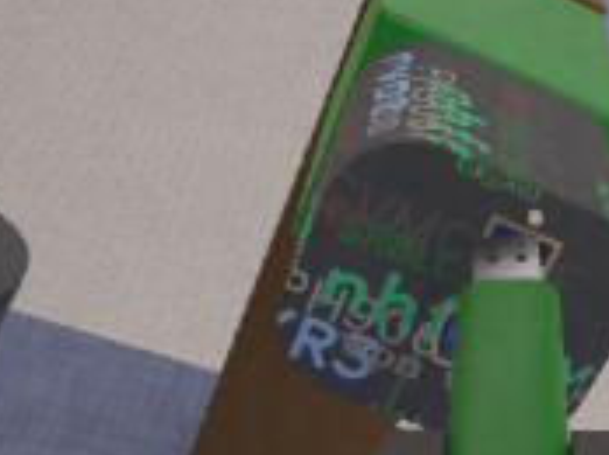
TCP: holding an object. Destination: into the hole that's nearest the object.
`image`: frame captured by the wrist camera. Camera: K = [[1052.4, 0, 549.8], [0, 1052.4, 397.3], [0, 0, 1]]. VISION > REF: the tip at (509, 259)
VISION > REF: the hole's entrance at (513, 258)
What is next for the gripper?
Swing the object's back end 2 degrees right and 4 degrees to the near side, pivoting on its tip. Twist it 29 degrees clockwise, as seen from its back end. Shift the object 0.5 mm right and 1.7 mm to the far side. Then slide it straight in.
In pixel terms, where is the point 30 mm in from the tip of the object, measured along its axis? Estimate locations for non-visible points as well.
(508, 408)
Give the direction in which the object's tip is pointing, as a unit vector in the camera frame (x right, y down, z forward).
[-0.03, -0.64, 0.77]
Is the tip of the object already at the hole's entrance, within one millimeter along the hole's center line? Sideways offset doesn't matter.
No
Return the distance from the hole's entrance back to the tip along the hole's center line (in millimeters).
3.3 mm
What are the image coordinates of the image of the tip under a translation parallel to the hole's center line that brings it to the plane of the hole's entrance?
(508, 247)
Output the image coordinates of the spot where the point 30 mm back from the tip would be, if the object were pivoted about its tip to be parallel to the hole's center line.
(517, 391)
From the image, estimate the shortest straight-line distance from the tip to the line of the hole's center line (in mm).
1.8 mm
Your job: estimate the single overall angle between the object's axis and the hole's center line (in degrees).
5 degrees
